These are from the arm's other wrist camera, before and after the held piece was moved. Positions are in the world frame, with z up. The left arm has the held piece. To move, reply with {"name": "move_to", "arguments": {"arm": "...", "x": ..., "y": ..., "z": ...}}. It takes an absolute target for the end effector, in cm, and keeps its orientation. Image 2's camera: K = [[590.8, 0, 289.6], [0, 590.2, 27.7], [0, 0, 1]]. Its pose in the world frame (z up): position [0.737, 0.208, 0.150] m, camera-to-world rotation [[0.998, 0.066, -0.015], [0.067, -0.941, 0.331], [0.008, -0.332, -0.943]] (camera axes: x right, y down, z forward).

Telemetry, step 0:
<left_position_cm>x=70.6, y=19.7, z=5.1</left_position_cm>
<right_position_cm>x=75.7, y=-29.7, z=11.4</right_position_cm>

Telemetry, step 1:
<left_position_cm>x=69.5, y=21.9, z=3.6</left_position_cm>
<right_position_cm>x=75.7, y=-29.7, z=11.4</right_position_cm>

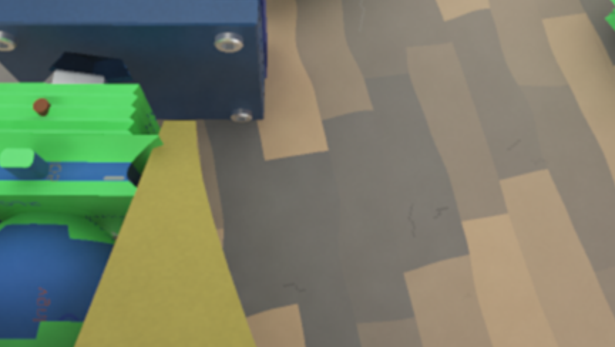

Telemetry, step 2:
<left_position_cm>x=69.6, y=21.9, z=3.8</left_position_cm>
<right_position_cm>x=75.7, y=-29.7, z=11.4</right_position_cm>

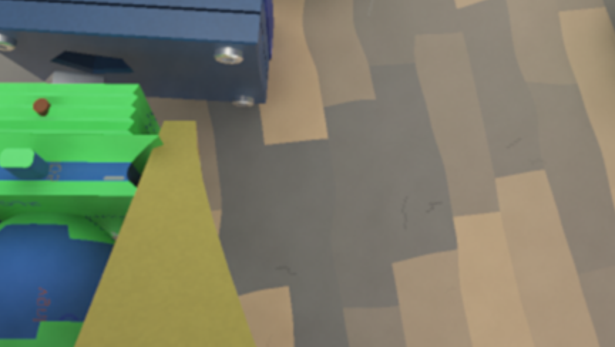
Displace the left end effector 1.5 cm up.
{"name": "move_to", "arguments": {"arm": "left", "x": 69.6, "y": 21.9, "z": 5.3}}
